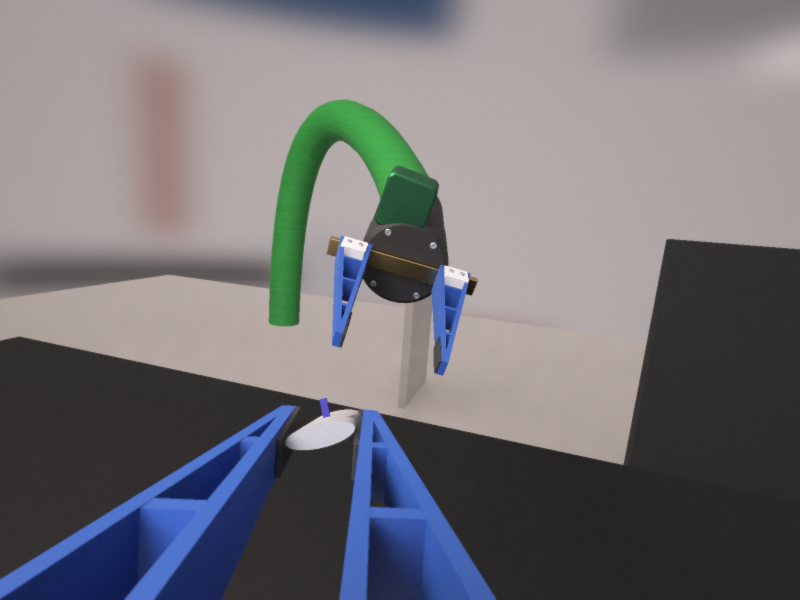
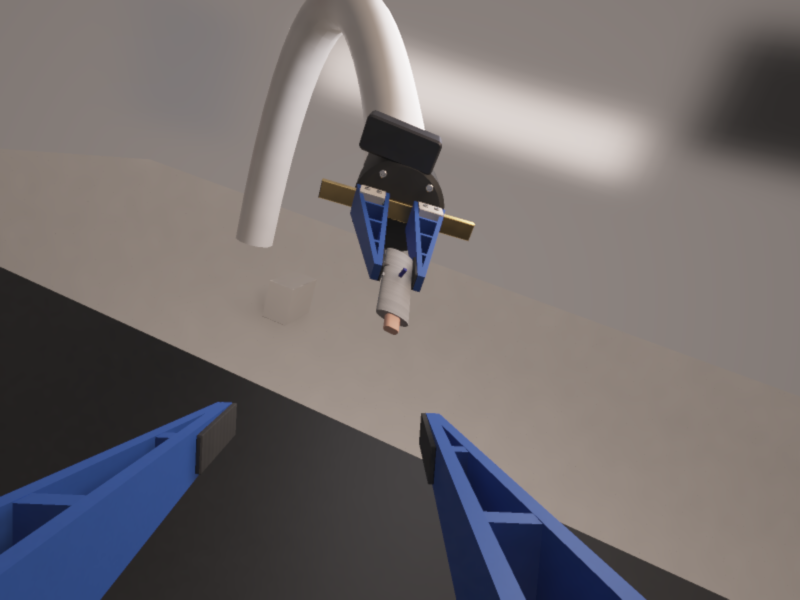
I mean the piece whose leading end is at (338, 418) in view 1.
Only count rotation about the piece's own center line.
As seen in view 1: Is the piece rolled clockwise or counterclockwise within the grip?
counterclockwise
